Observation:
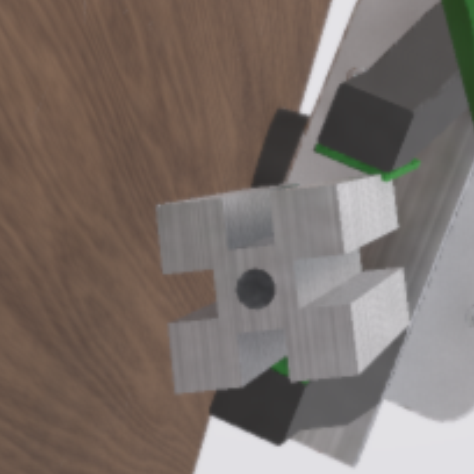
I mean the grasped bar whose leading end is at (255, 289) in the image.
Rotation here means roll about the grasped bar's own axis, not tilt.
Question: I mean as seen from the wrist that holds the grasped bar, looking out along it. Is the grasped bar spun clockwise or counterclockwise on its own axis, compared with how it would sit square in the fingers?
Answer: Clockwise

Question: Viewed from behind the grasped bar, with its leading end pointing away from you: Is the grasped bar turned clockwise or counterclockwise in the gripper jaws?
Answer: Clockwise
